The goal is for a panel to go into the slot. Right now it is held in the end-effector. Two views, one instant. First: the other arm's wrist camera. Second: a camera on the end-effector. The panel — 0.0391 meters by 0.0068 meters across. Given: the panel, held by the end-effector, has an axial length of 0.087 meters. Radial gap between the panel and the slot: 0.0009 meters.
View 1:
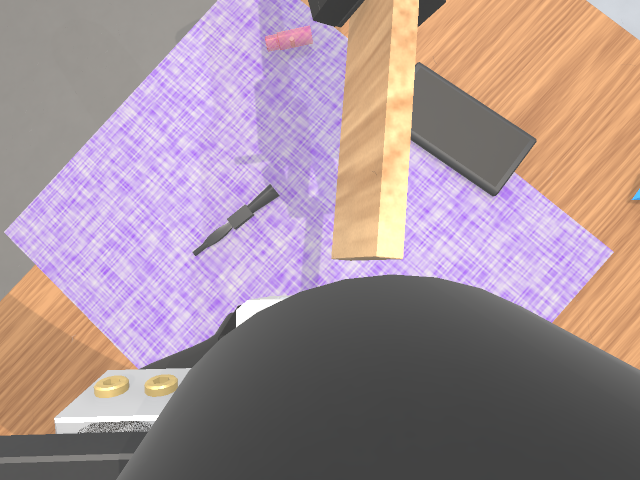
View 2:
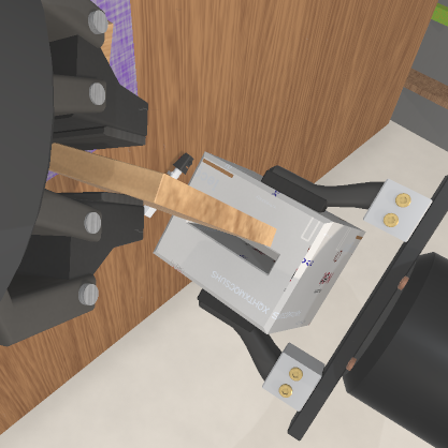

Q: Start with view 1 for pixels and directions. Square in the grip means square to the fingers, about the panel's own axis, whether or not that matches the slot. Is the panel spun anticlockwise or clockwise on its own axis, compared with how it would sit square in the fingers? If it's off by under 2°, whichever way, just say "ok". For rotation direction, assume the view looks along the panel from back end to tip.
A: Clockwise
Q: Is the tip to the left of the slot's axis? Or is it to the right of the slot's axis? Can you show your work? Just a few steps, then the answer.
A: Tip at (361, 259), slot at (342, 295)
Gap along the axis ≈ 10.1 mm
Pushed straight in, it lands at (362, 295)
Its miss has a component of 19.8 px to the right
Scale that way ≈ 3.6 px/mm
Offset = 19.8 / 3.6 = 5.5 mm
=> Right
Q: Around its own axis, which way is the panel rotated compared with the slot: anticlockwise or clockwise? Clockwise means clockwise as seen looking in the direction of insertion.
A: Anticlockwise
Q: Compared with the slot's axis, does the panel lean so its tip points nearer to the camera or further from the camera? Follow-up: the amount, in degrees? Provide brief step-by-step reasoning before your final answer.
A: Tip at (361, 259)
50 mm back along its center line: (373, 88)
If it were straight, that would be at (356, 90)
The difference has a component of 2.6 px nearer to the camera
At about 1.62 px/mm, that's 2.6 / 1.62 = 1.6 mm
Its back end leans asin(1.6 / 50) = 2° that way, so its tip points further from the camera
=> 2° further
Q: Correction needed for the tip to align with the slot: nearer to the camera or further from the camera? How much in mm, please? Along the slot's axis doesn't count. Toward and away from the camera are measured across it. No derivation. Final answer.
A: 0.7 mm nearer
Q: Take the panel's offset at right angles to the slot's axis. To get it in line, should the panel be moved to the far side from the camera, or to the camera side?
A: To the camera side, 0.7 mm.
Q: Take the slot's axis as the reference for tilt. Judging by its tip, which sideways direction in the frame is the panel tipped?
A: Left
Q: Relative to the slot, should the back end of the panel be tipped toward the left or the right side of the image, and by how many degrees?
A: Toward the left side, 6 degrees
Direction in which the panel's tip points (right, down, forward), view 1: [-0.08, 0.99, -0.08]
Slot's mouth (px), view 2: (230, 237)
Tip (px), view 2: (225, 222)
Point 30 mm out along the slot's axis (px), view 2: (192, 232)
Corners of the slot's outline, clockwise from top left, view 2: (196, 203), (278, 254), (267, 274), (187, 222)
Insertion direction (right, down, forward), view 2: [0.54, 0.06, 0.84]
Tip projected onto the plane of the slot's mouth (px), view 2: (236, 225)
